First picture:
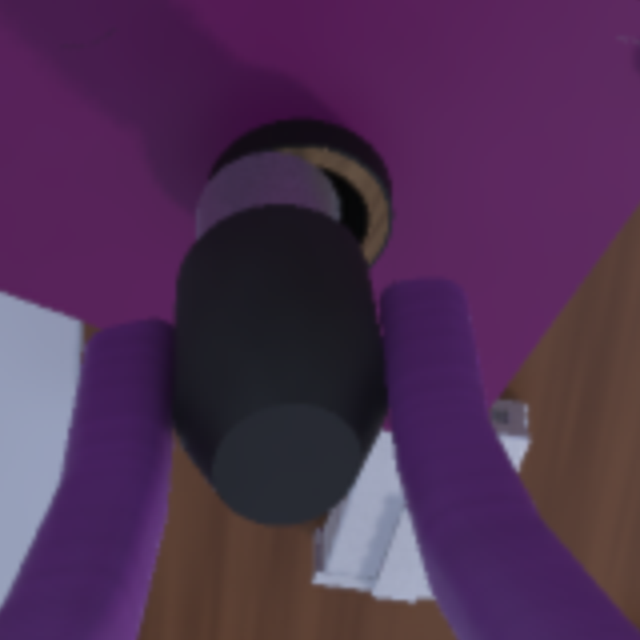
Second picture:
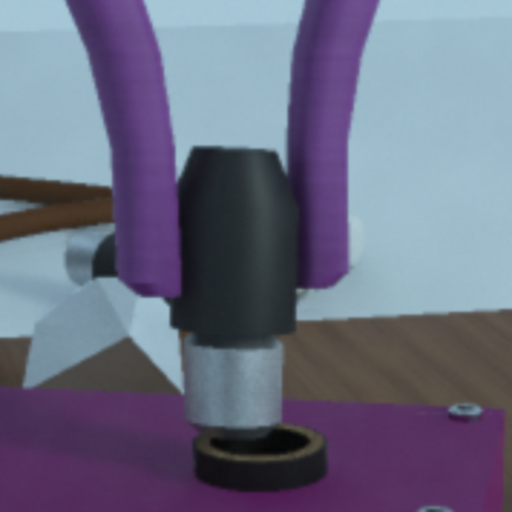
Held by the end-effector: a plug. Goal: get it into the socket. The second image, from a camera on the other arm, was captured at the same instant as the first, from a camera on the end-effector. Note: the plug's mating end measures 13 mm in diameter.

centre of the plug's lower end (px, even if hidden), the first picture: (266, 203)
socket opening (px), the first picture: (298, 221)
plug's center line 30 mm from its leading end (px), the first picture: (283, 406)
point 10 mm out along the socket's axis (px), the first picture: (296, 291)
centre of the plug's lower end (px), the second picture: (232, 433)
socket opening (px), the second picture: (260, 441)
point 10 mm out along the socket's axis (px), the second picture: (257, 368)
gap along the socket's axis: 0.7 mm
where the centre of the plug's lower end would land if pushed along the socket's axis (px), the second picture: (232, 438)
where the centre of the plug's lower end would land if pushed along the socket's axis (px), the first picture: (267, 199)
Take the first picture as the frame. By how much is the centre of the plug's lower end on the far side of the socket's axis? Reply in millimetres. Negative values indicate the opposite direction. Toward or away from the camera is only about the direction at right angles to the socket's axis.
-2.5
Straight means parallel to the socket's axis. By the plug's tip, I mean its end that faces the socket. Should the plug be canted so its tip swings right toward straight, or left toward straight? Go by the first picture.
Right
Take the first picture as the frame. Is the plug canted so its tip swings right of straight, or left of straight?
Left
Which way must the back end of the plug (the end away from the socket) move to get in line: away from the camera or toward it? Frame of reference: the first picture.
Away from the camera
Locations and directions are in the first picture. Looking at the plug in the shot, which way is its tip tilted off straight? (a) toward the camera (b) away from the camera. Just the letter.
b
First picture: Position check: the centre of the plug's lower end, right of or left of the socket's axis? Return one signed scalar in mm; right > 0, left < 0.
-3.1
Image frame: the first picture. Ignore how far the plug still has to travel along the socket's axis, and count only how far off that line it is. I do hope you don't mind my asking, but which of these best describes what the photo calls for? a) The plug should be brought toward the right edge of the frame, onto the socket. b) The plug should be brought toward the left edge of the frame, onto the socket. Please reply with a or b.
a
